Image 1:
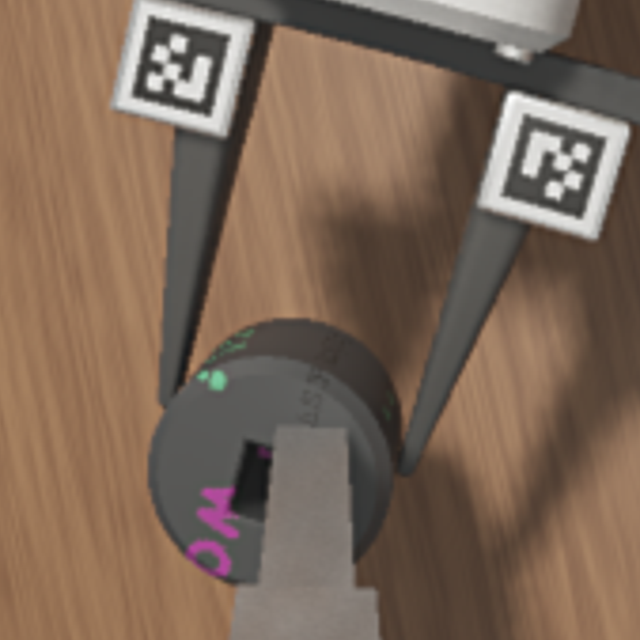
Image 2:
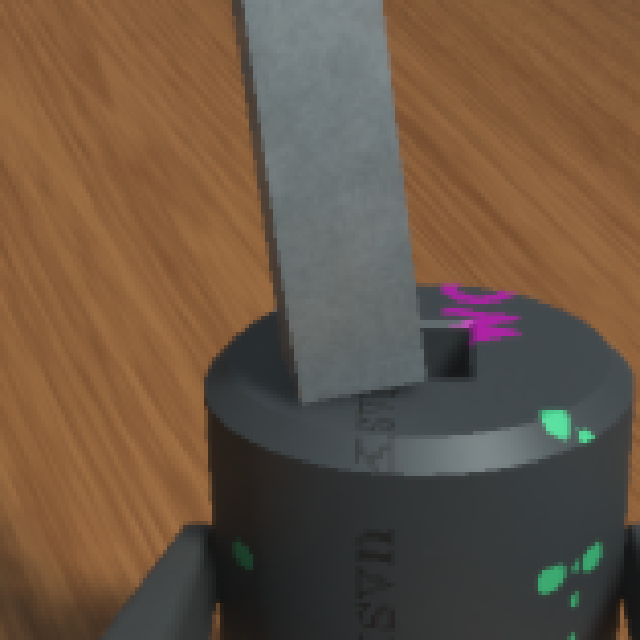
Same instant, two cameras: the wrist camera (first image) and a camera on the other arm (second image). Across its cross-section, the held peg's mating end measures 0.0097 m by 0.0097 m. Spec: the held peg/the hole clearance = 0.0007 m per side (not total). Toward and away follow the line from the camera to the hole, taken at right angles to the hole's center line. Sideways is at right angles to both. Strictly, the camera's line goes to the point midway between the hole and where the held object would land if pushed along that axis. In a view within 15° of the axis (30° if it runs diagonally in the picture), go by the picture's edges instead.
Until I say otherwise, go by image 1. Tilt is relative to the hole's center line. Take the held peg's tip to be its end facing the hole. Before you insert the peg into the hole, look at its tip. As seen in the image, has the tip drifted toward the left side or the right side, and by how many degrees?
The left side, 6 degrees

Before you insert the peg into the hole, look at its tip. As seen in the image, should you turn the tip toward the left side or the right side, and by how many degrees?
The right side, 6 degrees

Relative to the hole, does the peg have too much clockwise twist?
No.

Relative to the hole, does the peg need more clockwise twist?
Yes.

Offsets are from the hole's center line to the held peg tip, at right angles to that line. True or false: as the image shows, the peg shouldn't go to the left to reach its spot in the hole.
False

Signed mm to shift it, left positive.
3 mm

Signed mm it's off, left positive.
-3 mm

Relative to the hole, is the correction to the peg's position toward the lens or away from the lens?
Away from the lens
